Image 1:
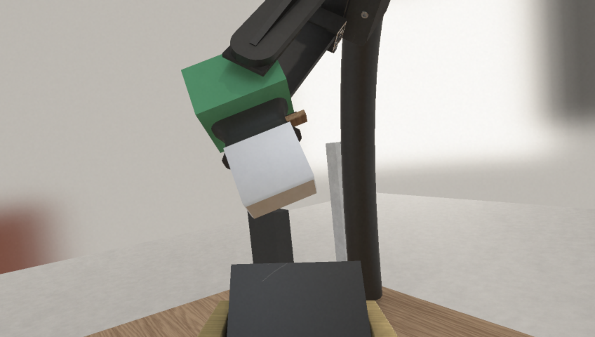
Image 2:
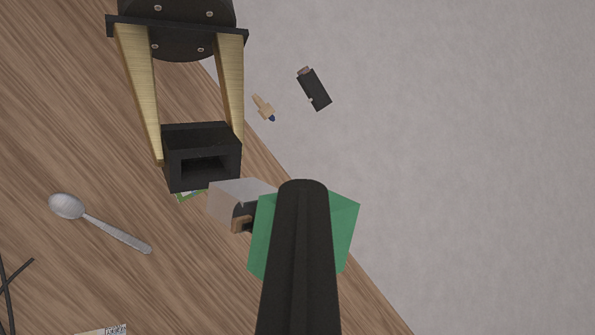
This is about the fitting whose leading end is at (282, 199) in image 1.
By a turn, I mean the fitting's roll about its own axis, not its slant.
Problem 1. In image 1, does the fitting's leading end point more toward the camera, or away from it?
Toward
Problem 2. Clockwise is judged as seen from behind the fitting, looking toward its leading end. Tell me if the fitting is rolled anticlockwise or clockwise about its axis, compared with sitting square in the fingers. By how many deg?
17° clockwise
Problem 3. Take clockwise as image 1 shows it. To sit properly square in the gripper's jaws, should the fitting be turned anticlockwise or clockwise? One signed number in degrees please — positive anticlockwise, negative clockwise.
-17
